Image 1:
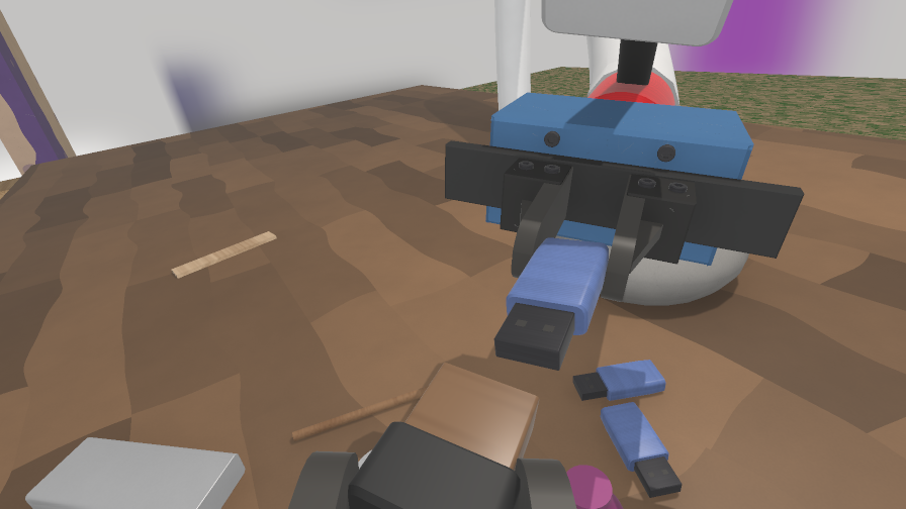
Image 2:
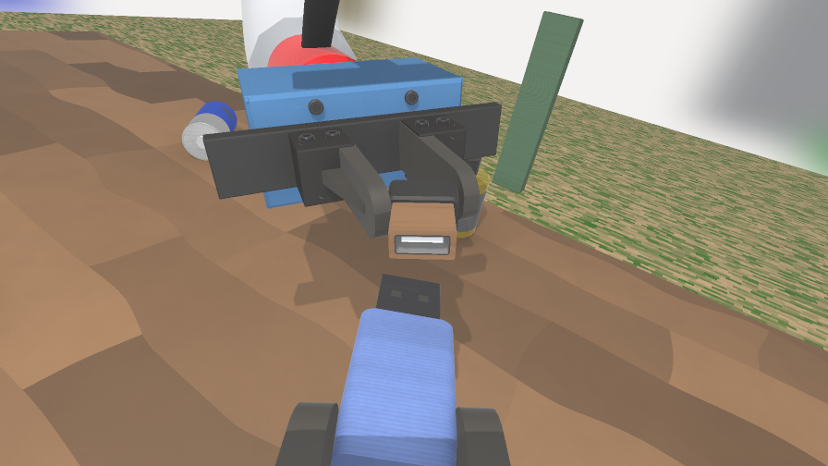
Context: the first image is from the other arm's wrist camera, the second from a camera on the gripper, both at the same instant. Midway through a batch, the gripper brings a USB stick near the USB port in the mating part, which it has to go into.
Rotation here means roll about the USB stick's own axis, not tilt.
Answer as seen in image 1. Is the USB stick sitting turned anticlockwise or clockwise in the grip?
Anticlockwise

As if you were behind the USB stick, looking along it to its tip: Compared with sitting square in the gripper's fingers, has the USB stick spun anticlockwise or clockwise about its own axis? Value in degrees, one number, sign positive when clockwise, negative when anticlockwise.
+8
